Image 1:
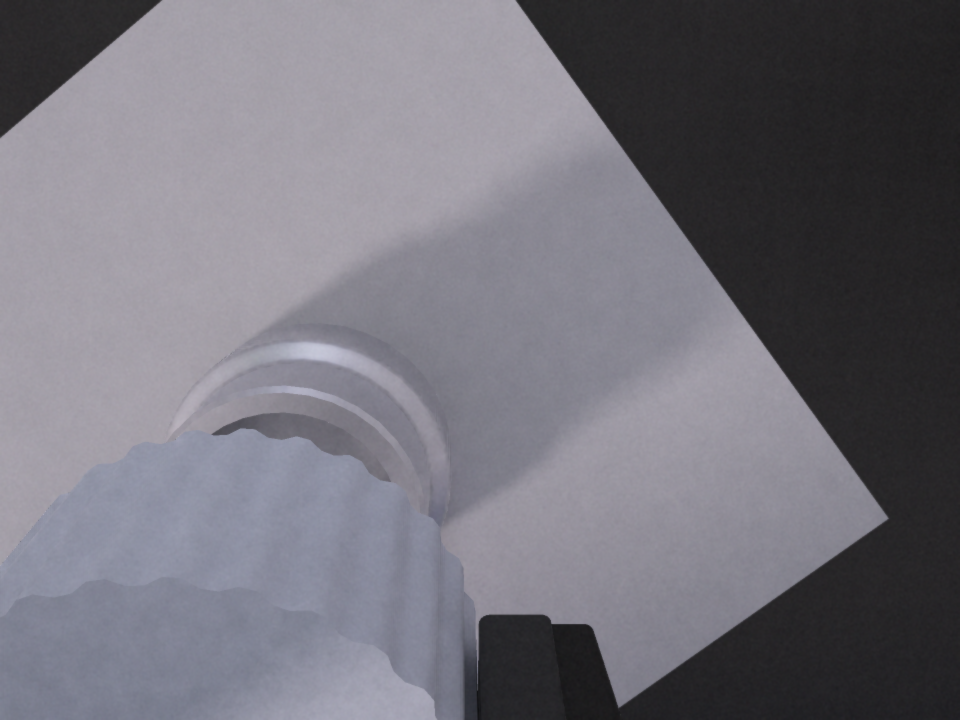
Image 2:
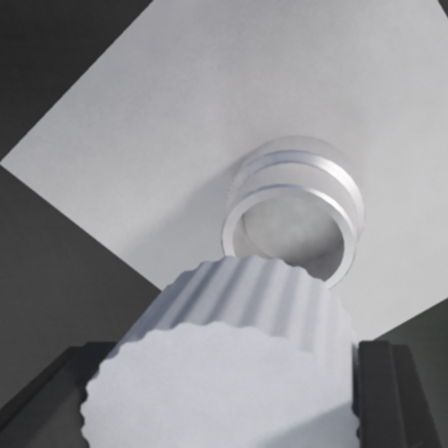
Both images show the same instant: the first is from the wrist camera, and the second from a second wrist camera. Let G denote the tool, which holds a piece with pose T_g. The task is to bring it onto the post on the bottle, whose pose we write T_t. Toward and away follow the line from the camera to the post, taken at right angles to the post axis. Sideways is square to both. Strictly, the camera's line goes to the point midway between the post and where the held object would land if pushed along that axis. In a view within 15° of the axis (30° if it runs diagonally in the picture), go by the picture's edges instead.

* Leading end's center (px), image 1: x=248, y=635
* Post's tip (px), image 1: x=284, y=525
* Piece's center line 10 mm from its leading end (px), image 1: x=228, y=696
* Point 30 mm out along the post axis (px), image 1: x=242, y=612
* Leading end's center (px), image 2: x=253, y=348
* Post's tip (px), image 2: x=288, y=247
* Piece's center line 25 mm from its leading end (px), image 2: x=226, y=428
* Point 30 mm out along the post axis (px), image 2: x=275, y=305
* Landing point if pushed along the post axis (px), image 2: x=278, y=255
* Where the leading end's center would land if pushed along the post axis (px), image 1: x=306, y=505
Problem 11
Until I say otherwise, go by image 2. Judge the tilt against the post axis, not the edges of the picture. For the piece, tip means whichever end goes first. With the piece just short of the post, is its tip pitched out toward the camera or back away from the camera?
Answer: Back away from the camera
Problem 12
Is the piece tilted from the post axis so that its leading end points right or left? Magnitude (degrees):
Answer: Right, 2 degrees
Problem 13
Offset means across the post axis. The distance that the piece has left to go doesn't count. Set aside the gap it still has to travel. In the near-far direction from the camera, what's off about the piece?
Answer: It's too far from the camera.
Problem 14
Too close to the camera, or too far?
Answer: Too far.
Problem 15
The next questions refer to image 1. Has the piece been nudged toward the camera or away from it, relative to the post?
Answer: Toward it
